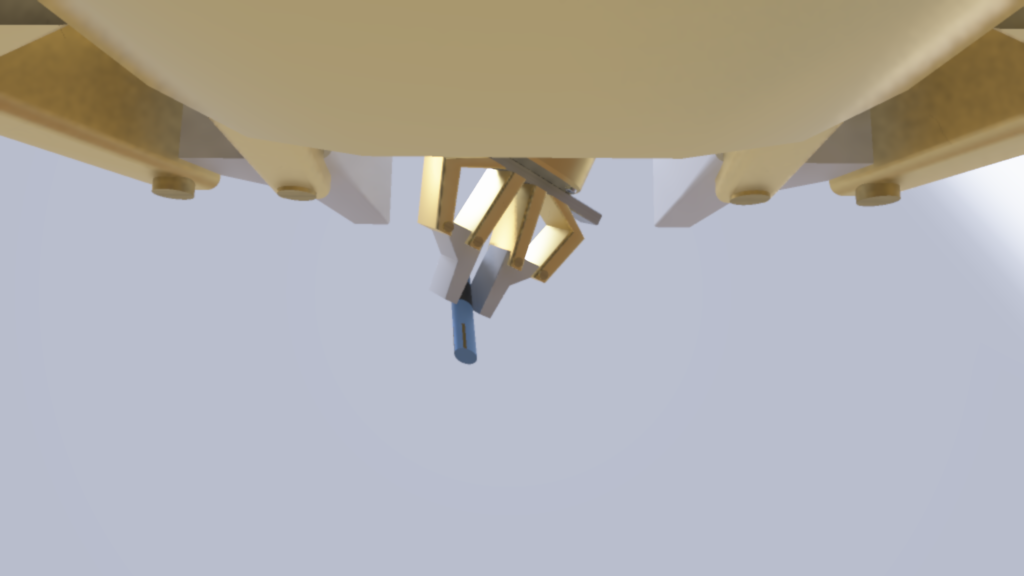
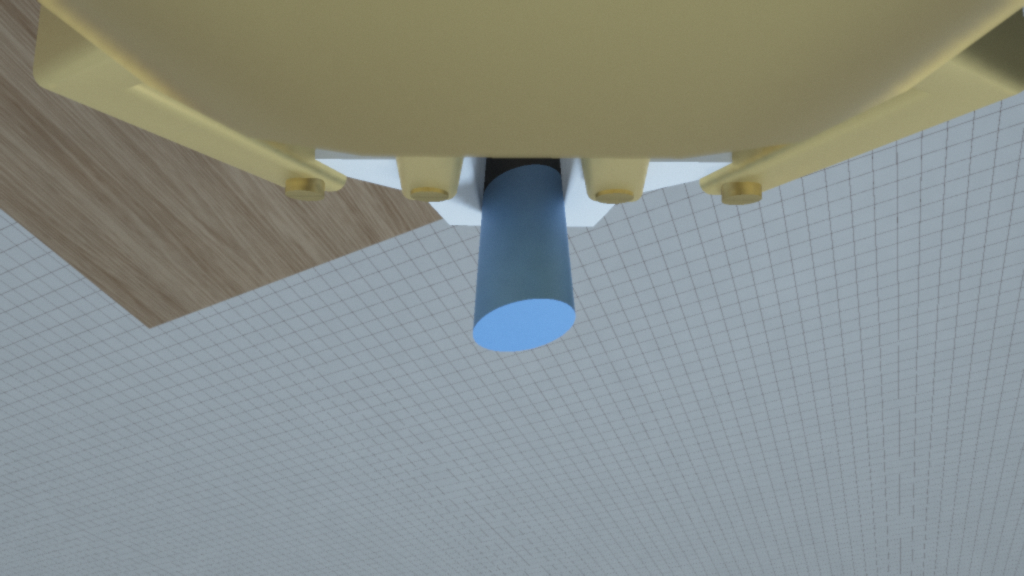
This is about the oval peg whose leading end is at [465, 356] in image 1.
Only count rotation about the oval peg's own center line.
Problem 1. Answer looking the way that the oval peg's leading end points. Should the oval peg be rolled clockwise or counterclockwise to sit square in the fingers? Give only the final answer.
clockwise
